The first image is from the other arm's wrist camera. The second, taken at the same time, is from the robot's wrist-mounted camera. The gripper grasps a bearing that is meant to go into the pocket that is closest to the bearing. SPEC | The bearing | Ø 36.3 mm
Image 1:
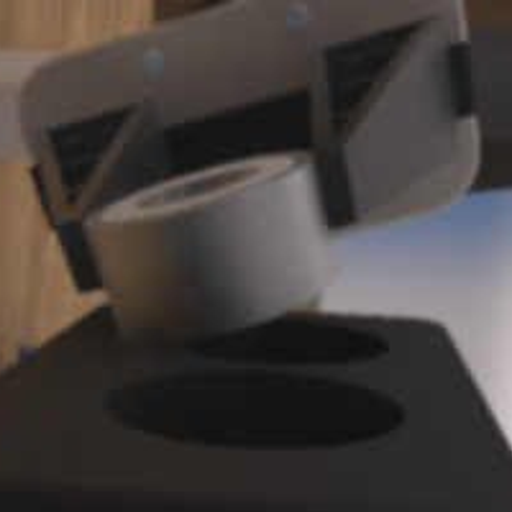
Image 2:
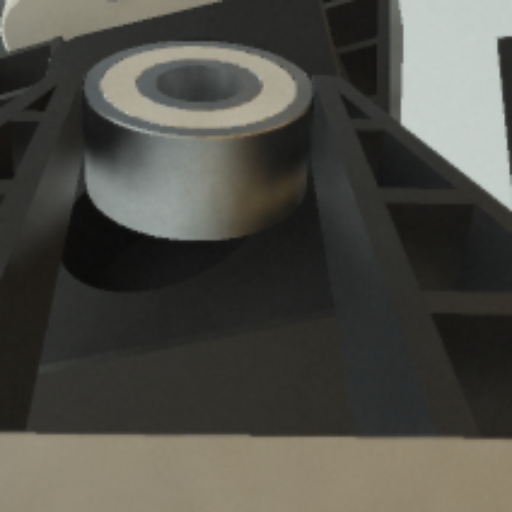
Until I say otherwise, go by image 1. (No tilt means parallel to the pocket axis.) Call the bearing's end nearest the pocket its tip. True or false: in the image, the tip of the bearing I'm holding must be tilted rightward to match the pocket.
False
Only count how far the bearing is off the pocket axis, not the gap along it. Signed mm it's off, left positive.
8.0 mm
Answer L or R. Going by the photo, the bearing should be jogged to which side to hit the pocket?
R
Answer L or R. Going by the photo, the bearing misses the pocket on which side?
L
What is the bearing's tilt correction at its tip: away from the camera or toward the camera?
The tip needs 6° toward the camera.
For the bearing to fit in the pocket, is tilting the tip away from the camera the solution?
No
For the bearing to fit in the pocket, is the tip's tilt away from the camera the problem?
Yes
